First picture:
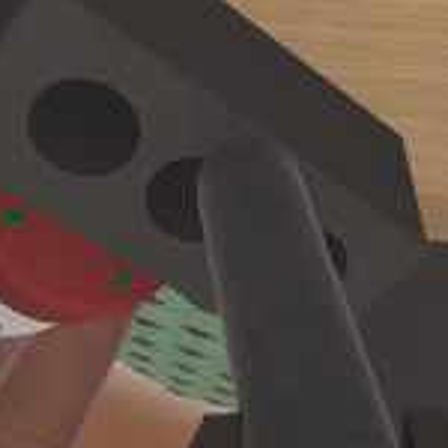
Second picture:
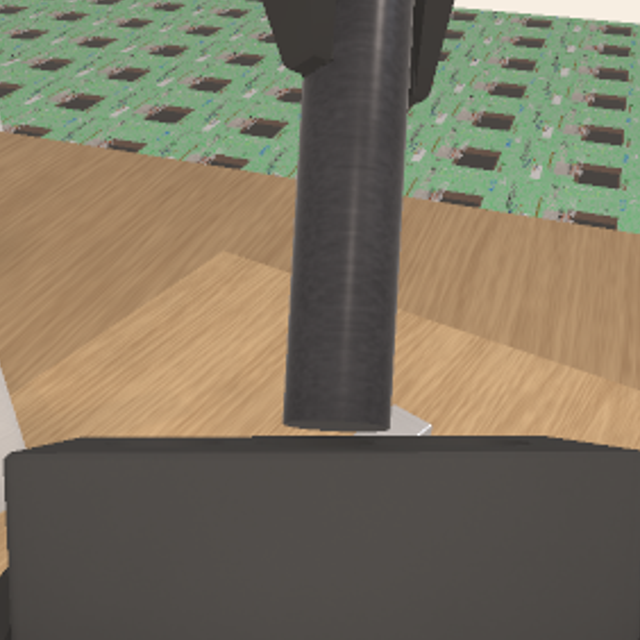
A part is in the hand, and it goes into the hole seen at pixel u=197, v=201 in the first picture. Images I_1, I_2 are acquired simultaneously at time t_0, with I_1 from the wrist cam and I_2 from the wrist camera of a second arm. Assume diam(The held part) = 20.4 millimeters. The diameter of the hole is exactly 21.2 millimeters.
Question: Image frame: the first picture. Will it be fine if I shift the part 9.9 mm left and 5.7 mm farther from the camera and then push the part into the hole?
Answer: No. Tilt the part's back end 7.5° left and 4.3° farther from the camera, pivoting on its tip. Then make that move, and push it straight in.

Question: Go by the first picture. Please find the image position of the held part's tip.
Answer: x=248, y=185

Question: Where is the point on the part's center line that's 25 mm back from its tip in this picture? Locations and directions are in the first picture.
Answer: x=268, y=258

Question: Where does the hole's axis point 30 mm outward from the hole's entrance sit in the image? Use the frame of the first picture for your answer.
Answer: x=192, y=301

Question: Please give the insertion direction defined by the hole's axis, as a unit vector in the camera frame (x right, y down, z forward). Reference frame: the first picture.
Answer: [-0.01, -0.69, 0.73]

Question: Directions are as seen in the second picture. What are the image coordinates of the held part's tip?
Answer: x=335, y=426

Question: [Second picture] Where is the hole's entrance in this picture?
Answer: x=314, y=442

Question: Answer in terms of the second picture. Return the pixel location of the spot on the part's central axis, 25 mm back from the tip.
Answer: x=343, y=296

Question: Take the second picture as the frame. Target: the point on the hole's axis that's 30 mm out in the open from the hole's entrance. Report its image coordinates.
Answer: x=315, y=267

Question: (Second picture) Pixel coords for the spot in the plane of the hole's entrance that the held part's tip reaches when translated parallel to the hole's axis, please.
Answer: x=335, y=438

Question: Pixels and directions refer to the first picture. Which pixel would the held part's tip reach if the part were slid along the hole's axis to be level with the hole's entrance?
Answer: x=248, y=179

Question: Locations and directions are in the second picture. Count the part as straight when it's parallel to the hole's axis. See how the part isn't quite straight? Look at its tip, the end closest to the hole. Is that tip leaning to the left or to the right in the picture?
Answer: Left

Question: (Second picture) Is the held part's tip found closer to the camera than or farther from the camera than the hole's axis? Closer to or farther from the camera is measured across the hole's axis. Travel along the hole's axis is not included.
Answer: farther

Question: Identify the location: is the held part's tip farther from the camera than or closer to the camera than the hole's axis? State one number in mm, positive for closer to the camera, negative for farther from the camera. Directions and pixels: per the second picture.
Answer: -10.8
